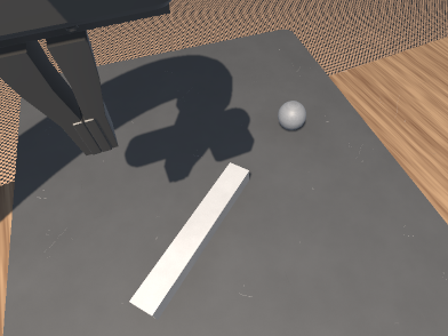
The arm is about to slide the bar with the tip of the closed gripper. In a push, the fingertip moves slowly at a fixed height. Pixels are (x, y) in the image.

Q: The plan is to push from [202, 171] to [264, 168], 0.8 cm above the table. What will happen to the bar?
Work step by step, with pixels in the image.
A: In the image, it goes mostly right.
The center of mass is at [198, 231].
The push's line passes above the center of mass.
Pushing right, above the center of mass, turns it clockwise.
Answer: It slides, and turns clockwise by about 15° (seen from above).
